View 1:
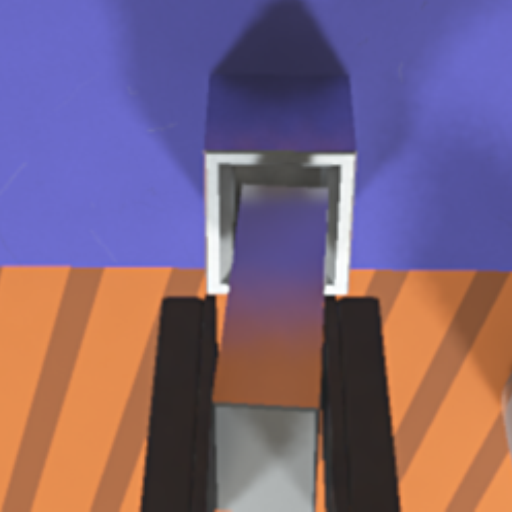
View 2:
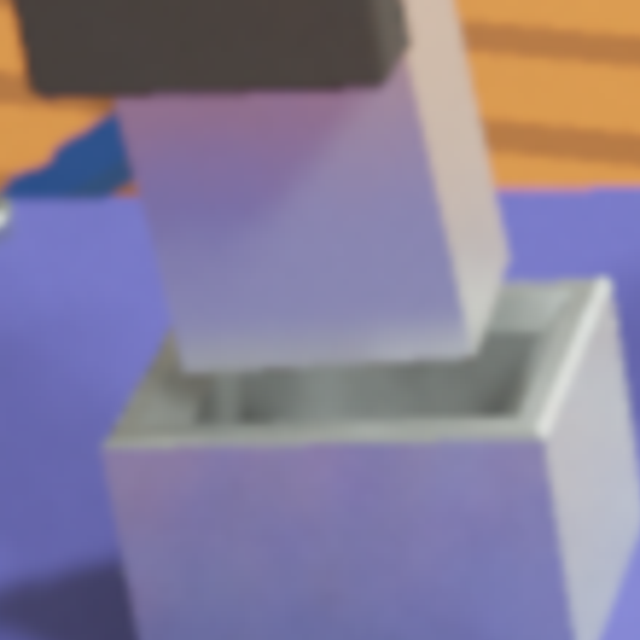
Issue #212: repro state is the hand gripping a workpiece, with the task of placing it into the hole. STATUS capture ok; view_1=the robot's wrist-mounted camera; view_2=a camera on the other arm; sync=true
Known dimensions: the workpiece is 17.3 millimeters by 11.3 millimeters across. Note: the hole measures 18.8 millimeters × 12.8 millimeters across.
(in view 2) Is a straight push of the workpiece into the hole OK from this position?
Not yet. Swing the workpiece's back end 3° to the right and 3° further from the camera, pivoting on its tip. Move the workpiece 1 mm nearer to the camera. Then slide it straight in.
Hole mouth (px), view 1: (278, 226)
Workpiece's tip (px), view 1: (285, 235)
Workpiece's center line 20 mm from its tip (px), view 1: (275, 350)
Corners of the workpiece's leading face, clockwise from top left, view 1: (243, 182), (328, 186), (325, 285), (244, 280)
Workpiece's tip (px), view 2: (349, 319)
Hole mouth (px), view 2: (360, 357)
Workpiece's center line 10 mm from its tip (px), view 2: (315, 173)
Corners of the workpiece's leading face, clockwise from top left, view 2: (228, 279), (509, 262), (475, 360), (186, 377)
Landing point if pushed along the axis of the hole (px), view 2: (355, 350)
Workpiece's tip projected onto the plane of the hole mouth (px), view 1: (285, 223)
